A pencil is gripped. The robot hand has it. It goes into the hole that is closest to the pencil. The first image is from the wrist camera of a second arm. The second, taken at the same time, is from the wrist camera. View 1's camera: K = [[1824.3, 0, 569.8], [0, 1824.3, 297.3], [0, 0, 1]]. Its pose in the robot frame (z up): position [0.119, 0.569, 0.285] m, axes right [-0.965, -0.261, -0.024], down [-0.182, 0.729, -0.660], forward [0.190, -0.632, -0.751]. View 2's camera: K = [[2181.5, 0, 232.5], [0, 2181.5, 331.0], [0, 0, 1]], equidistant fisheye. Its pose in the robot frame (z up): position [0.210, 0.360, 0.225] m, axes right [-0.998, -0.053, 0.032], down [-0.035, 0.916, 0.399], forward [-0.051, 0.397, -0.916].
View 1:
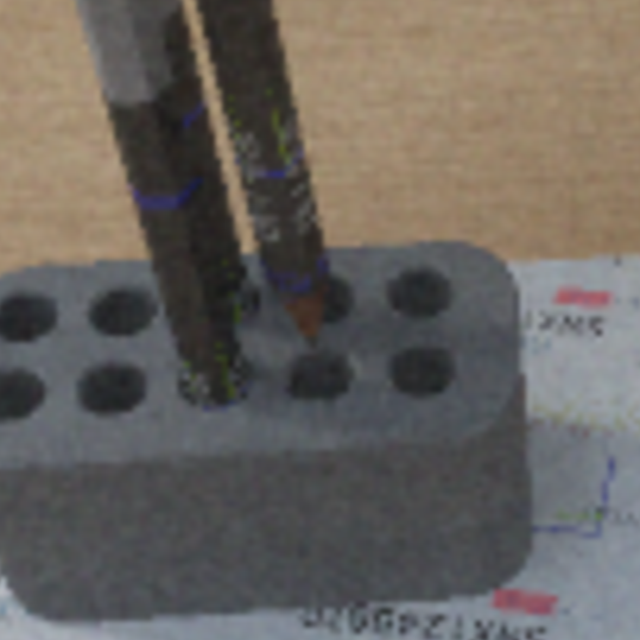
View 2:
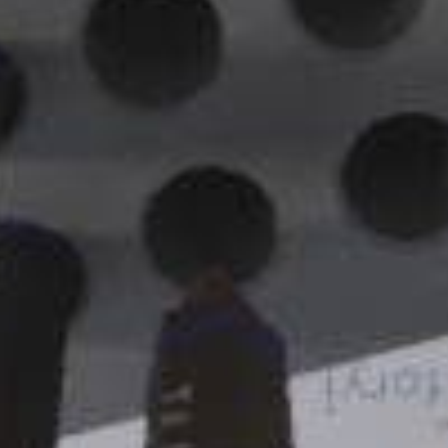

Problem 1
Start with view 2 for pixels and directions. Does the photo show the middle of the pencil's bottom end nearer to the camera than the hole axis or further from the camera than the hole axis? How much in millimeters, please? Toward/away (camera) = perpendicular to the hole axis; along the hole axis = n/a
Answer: 0 mm

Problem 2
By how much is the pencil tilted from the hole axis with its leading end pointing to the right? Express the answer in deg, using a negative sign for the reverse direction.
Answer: 1
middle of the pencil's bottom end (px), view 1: [314, 346]
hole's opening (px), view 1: [319, 374]
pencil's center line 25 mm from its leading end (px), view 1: [286, 228]
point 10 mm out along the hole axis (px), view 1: [310, 330]
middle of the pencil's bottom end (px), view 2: [213, 266]
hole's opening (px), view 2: [211, 234]
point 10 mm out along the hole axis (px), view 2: [214, 285]
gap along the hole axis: 6 mm
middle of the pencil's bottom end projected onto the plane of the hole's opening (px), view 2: [211, 234]
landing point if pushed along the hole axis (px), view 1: [319, 374]

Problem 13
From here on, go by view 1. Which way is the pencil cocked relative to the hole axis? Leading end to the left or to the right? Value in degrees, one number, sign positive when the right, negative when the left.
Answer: 1
